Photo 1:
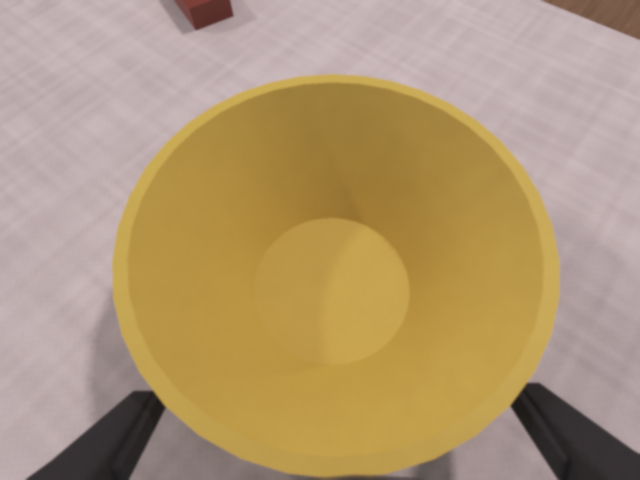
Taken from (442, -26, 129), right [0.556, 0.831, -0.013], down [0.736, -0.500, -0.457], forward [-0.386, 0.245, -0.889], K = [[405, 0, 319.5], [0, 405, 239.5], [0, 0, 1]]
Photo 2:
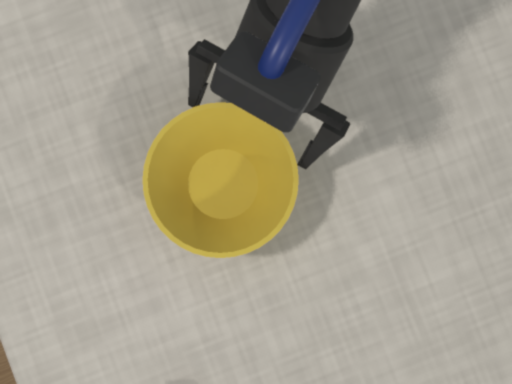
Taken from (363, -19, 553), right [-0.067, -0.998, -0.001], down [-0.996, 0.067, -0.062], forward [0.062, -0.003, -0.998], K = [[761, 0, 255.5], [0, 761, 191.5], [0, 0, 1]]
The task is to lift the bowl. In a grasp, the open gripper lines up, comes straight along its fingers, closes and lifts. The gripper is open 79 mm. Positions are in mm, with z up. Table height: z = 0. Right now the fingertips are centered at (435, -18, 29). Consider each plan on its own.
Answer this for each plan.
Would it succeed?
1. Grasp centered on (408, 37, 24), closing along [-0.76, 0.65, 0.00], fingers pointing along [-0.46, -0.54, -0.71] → No
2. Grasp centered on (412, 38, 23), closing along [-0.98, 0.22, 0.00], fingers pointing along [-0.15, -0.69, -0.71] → No
